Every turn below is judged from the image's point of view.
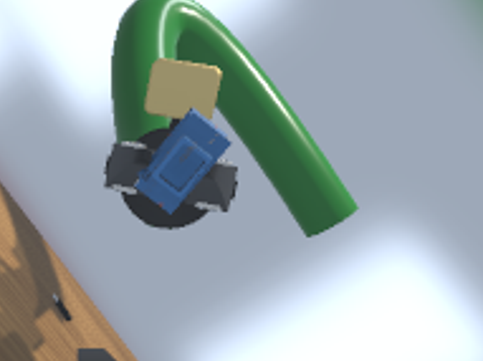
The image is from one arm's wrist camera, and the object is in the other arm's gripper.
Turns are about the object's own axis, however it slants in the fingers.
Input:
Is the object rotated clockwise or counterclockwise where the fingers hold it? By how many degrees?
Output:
Clockwise, 27°
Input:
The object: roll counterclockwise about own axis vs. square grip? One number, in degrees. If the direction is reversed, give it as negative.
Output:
-27
